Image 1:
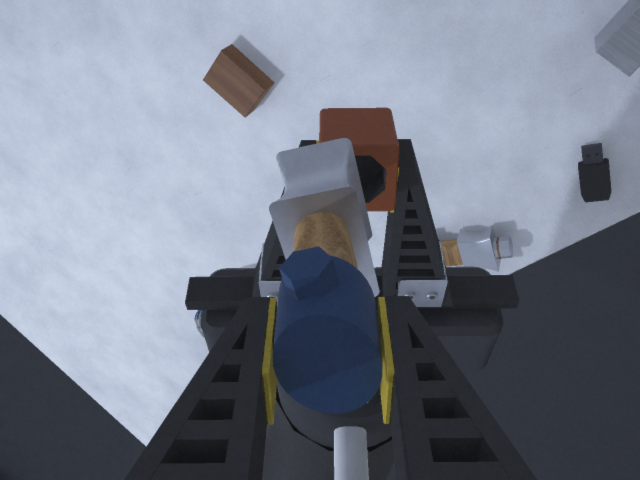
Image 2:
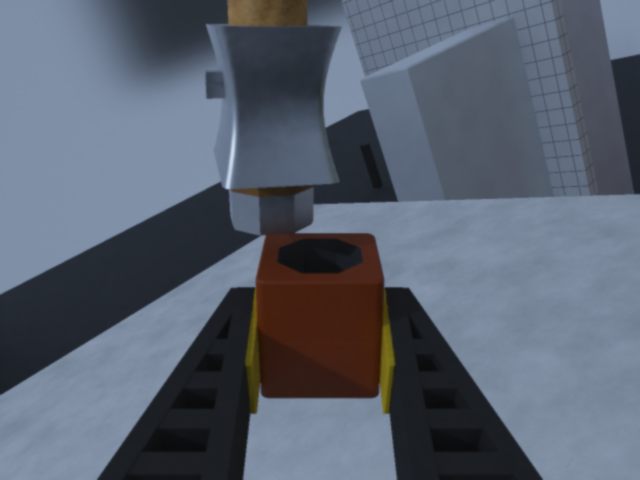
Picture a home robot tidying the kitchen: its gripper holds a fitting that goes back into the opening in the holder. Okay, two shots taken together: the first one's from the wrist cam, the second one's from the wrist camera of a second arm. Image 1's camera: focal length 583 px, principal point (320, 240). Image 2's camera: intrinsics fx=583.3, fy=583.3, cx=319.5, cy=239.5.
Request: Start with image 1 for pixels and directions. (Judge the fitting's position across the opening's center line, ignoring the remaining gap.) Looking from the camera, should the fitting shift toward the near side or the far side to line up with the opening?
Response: Far side
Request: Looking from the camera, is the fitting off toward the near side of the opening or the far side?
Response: Near side
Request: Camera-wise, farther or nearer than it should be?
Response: Nearer
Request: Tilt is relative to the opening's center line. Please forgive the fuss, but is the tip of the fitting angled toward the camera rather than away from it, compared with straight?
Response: No
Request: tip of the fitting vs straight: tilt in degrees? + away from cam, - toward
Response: +2°
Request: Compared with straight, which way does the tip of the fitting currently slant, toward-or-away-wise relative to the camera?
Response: Away from the camera
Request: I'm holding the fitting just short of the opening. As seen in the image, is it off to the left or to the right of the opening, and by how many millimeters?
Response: To the left, 8.9 mm
